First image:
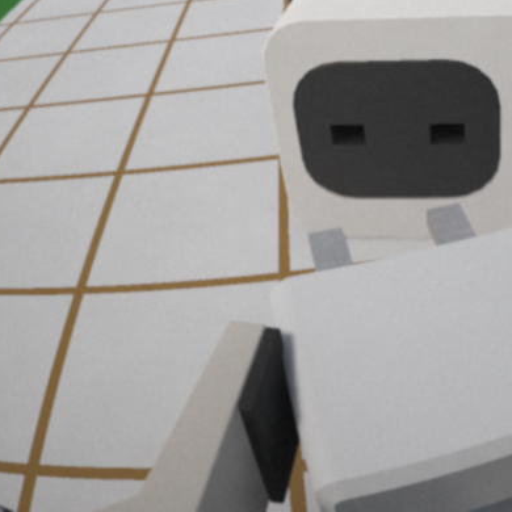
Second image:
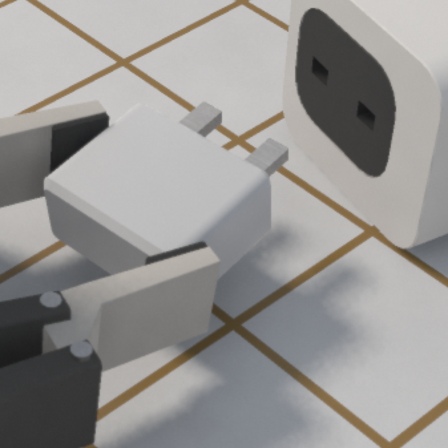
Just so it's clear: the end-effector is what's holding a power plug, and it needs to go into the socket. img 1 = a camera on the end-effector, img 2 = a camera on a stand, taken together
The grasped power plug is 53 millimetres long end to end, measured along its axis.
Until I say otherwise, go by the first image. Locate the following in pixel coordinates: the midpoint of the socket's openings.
(397, 134)
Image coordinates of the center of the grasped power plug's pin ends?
(384, 224)
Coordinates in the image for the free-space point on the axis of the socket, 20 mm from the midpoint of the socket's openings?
(387, 189)
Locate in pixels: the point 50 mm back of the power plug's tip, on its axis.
(483, 466)
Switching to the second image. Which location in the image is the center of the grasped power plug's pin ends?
(246, 129)
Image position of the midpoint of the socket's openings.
(342, 93)
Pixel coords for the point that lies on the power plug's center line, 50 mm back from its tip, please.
(114, 243)
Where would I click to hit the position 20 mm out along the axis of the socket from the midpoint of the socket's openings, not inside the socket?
(277, 114)
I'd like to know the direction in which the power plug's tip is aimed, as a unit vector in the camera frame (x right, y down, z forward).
[0.68, -0.61, 0.41]
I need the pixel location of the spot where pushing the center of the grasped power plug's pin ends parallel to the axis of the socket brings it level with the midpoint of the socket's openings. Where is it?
(342, 96)
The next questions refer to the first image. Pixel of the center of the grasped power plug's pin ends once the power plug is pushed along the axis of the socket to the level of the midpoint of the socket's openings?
(398, 138)
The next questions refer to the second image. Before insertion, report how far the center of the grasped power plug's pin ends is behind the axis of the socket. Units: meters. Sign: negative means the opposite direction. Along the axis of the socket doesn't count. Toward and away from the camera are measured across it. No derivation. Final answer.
0.0005
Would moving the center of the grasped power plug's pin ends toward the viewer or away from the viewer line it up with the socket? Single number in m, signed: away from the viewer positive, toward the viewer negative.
-0.0005
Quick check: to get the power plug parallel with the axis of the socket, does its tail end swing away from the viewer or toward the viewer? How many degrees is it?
away, 10°
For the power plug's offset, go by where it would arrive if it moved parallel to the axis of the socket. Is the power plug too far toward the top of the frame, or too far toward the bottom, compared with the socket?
Too far toward the bottom
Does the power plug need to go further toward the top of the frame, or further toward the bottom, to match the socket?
Further toward the top
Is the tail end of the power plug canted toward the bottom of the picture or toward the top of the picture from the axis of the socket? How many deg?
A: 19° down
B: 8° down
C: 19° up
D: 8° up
A
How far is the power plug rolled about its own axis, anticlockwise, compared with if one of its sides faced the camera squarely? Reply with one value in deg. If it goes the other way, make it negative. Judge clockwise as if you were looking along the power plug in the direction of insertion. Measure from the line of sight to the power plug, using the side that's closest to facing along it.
33
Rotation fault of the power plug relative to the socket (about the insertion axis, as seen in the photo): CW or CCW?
CW
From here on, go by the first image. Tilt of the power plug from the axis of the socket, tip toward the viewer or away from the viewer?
toward
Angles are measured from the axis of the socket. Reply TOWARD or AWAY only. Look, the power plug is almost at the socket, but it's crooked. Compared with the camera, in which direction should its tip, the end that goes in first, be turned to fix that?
AWAY
